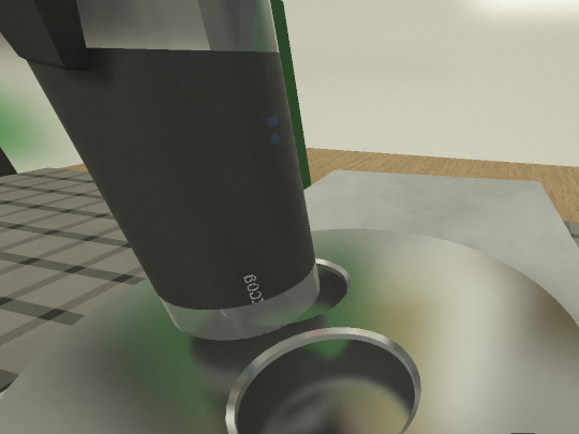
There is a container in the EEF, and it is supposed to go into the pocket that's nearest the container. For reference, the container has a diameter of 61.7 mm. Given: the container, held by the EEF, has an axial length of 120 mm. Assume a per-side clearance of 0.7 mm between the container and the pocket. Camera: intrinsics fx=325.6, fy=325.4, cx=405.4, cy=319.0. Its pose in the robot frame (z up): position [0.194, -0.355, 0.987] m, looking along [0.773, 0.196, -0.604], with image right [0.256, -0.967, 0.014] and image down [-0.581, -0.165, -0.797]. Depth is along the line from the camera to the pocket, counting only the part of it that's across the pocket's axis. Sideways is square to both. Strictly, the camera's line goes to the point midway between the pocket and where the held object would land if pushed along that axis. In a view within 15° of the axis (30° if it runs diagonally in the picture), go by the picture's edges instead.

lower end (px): (250, 297)
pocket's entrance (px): (286, 286)
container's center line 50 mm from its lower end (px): (211, 181)
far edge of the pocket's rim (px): (276, 261)
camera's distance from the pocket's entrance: 18.2 cm
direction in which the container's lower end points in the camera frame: [-0.02, 0.78, 0.63]
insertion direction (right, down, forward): [-0.01, 0.80, 0.60]
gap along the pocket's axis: 8.0 mm
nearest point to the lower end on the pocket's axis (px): (282, 272)
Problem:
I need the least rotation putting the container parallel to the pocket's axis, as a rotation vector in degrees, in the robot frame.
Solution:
[-1, 2, 0]
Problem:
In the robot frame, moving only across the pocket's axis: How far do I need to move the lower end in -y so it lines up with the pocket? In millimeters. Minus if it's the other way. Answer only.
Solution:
1.6
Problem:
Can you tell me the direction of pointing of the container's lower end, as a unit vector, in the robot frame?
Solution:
[0.03, 0.01, -1.00]
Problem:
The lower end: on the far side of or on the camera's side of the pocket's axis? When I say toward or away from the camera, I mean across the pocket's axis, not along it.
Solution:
camera's side
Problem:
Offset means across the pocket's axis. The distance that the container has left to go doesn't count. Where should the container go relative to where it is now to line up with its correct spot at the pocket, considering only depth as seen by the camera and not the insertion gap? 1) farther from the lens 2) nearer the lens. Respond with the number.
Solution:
1
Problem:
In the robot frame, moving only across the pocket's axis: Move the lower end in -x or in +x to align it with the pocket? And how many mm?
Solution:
+x, 23.8 mm
